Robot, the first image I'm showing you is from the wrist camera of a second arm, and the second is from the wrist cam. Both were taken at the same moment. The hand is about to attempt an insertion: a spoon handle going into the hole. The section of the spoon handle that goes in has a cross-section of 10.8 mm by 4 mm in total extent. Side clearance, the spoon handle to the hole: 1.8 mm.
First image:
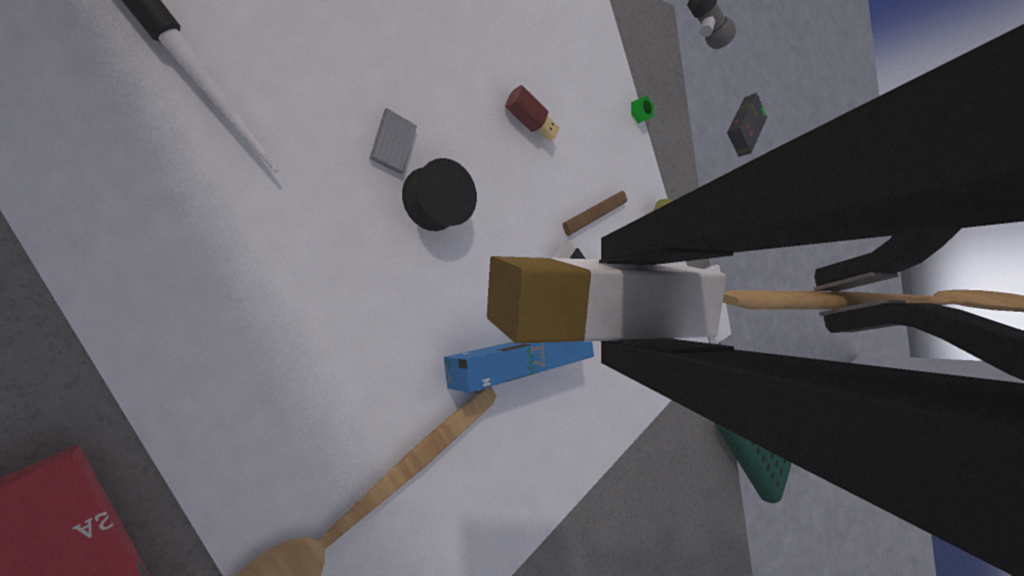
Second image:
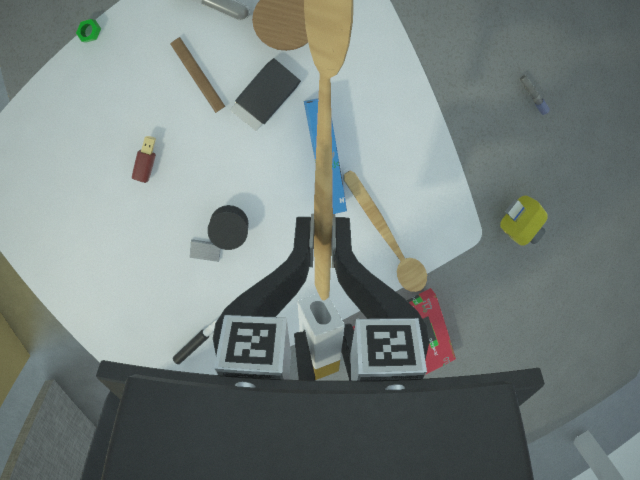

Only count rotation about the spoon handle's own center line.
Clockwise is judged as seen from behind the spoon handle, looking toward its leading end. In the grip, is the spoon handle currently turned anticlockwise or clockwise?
Anticlockwise

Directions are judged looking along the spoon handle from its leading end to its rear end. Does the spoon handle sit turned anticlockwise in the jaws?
No

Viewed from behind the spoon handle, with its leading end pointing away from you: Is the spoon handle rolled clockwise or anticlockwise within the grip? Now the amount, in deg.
24 degrees anticlockwise
